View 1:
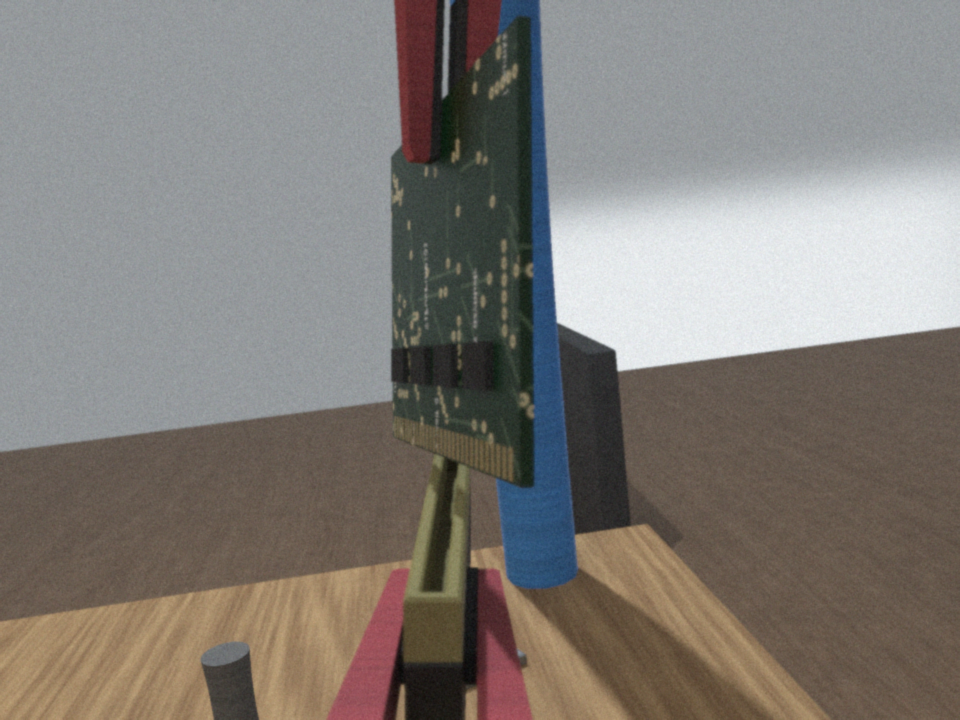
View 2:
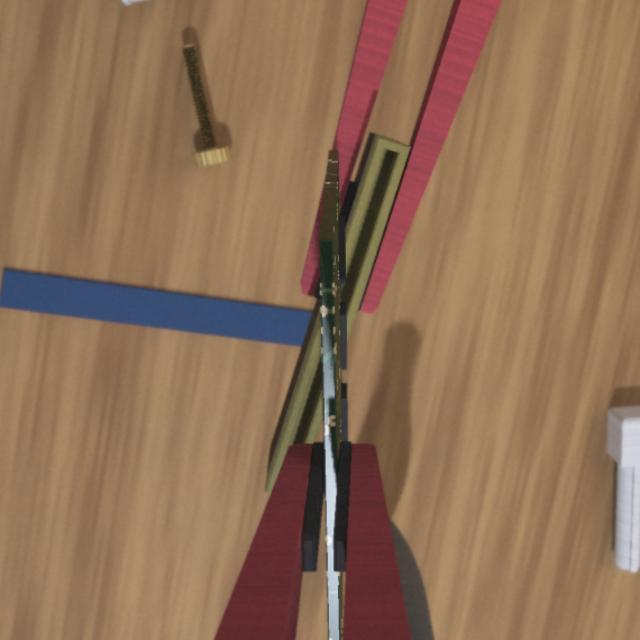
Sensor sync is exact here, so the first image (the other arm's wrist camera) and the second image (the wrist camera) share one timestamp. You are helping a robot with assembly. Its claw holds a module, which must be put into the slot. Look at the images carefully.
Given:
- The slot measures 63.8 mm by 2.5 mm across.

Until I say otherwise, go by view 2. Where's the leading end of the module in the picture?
(336, 331)
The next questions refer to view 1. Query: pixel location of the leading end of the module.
(446, 456)
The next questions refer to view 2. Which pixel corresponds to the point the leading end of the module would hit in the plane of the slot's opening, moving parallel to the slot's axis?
(335, 323)
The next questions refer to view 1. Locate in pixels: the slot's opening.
(446, 495)
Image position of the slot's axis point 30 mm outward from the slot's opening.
(444, 283)
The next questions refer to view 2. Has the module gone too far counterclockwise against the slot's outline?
Yes
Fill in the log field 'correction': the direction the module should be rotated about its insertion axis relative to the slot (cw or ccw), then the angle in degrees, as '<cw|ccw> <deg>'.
cw 18
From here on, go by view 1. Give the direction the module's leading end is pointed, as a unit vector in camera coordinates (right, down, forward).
[0.01, 1.00, 0.00]
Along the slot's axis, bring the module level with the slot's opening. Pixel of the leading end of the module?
(446, 494)
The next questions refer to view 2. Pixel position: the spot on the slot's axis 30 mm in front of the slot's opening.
(341, 370)
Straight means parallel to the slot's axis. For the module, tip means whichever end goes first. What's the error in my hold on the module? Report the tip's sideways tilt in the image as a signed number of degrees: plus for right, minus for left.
2°
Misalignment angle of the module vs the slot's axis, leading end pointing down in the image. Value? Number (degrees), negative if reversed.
-9
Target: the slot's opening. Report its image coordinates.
(336, 323)
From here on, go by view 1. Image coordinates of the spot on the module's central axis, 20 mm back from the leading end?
(444, 315)
